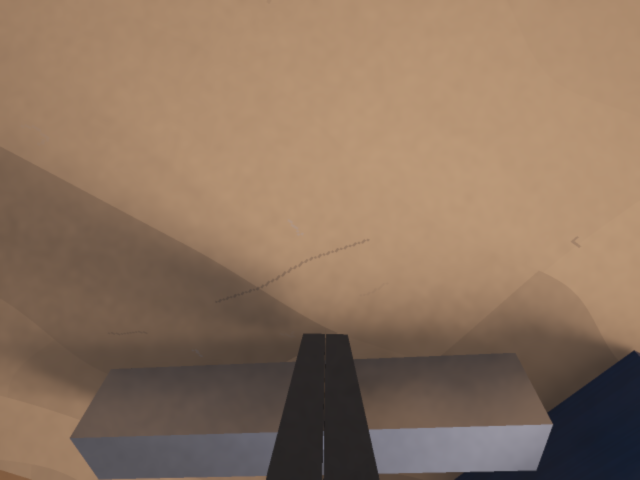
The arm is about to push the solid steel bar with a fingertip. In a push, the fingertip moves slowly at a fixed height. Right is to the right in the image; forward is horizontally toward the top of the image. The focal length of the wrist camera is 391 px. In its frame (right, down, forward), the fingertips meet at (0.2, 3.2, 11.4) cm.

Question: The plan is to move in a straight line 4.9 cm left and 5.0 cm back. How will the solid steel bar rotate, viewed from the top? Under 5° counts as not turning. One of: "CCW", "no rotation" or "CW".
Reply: CCW

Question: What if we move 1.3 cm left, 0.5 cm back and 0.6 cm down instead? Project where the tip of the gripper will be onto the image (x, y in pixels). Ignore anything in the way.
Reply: (283, 343)

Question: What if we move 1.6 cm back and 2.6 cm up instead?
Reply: (323, 472)
